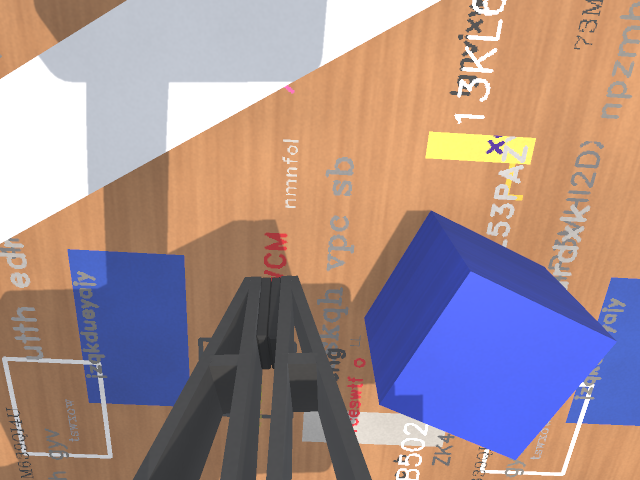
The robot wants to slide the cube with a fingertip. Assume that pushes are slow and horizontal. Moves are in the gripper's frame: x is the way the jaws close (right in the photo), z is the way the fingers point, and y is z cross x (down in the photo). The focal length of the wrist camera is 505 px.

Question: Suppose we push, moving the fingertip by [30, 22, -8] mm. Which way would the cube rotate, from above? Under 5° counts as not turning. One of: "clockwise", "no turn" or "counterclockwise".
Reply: counterclockwise

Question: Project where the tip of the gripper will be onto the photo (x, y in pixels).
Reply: [408, 378]

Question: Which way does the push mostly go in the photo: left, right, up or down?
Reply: right

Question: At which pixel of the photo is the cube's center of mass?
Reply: [470, 327]

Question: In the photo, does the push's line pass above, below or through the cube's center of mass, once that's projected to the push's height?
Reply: Below it

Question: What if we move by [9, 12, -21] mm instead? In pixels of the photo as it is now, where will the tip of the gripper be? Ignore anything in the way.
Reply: [316, 413]

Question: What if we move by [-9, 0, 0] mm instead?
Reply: [233, 294]
